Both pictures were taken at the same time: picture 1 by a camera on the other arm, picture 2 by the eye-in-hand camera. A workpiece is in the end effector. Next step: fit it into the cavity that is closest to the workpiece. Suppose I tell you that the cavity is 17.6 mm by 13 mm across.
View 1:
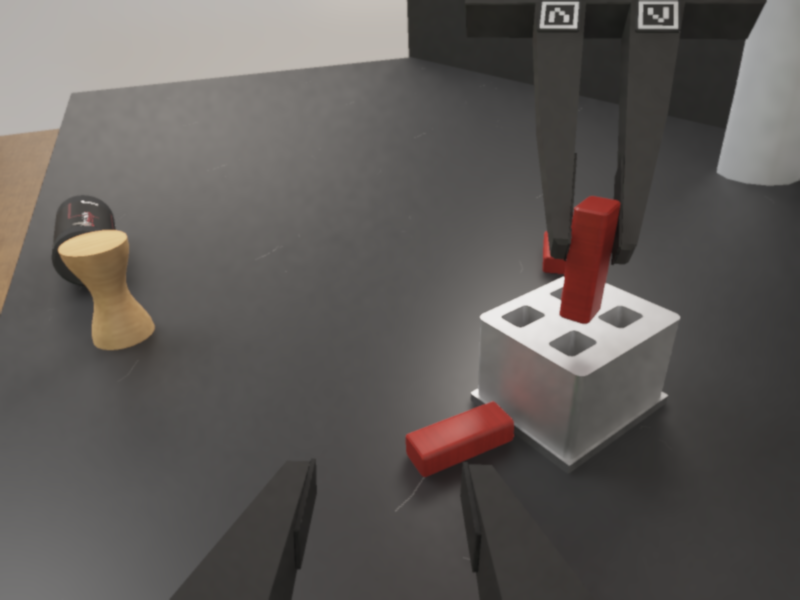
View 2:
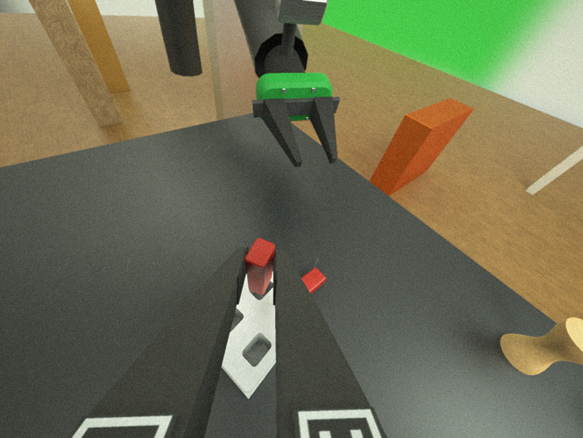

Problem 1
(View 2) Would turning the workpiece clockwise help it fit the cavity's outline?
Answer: Yes.
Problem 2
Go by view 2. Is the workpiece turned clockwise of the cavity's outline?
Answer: No.
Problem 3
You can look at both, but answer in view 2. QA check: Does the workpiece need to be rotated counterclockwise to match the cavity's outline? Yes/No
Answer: No
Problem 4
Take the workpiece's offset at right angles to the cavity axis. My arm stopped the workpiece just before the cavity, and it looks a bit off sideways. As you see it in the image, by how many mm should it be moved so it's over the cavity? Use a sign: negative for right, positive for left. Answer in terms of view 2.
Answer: -1.2 mm
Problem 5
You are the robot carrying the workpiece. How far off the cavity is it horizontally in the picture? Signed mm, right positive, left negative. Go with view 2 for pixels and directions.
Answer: -1.2 mm
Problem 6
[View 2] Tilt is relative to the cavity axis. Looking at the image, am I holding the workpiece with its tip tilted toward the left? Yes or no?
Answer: No
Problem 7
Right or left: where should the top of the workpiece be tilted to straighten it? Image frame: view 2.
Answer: right
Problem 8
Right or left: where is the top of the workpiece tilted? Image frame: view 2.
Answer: left
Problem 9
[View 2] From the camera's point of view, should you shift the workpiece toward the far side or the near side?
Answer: The far side
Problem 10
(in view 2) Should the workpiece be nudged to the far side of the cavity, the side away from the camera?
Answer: Yes
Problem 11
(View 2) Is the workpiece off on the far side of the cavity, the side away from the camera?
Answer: No
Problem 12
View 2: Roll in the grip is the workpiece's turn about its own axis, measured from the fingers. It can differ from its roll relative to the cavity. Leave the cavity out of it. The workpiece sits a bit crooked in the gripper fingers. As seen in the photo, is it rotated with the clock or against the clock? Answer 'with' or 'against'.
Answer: with
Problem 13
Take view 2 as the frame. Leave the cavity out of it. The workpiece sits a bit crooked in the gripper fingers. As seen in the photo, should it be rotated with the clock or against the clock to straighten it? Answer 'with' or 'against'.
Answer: against
